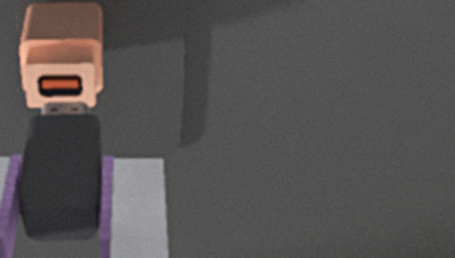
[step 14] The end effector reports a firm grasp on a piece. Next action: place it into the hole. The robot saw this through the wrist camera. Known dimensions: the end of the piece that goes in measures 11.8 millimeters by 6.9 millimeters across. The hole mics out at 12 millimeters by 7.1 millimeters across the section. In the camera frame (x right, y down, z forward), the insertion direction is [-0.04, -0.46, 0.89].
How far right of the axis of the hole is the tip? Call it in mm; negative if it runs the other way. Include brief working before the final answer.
Tip at [65, 112], hole at [60, 85]
Gap along the axis ≈ 10.9 mm
Pushed straight in, it lands at [67, 89]
Its miss has a component of 7.2 px right
Scale that way ≈ 3.79 px/mm
Offset = 7.2 / 3.79 = 1.9 mm
=> 1.9
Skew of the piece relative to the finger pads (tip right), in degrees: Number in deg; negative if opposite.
-3
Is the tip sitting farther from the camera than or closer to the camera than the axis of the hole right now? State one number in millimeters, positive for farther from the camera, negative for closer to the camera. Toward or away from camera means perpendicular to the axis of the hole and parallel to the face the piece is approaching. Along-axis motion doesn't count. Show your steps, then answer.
Tip at [65, 112], hole at [60, 85]
Gap along the axis ≈ 10.9 mm
Pushed straight in, it lands at [67, 89]
Its miss has a component of 3.1 px farther from the camera
Scale that way ≈ 3.19 px/mm
Offset = 3.1 / 3.19 = 1.0 mm
=> 1.0
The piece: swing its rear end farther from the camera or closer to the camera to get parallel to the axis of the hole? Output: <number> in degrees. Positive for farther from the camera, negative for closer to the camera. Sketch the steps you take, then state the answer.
Tip at [65, 112]
30 mm back along its center line: [62, 186]
If it were straight, that would be at [60, 190]
The difference has a component of 3.6 px closer to the camera
At about 3.47 px/mm, that's 3.6 / 3.47 = 1.0 mm
Its rear end leans asin(1.0 / 30) = 2° that way, so its tip points farther from the camera
=> 2
